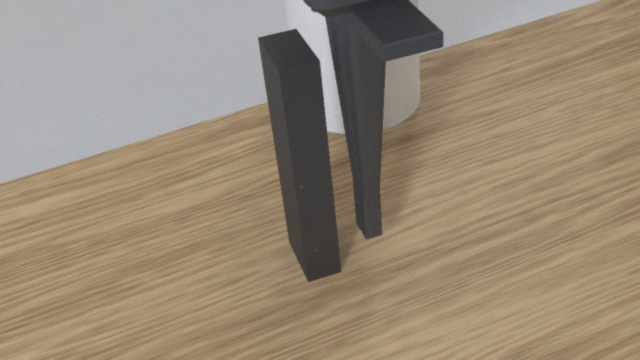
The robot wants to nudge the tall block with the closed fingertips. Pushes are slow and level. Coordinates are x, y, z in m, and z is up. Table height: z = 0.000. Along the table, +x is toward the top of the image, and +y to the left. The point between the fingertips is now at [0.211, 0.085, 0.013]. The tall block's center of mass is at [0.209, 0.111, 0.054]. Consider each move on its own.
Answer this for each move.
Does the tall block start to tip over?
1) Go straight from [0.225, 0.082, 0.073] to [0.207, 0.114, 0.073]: Yes.
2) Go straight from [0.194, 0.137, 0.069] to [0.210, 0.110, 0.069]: Yes.
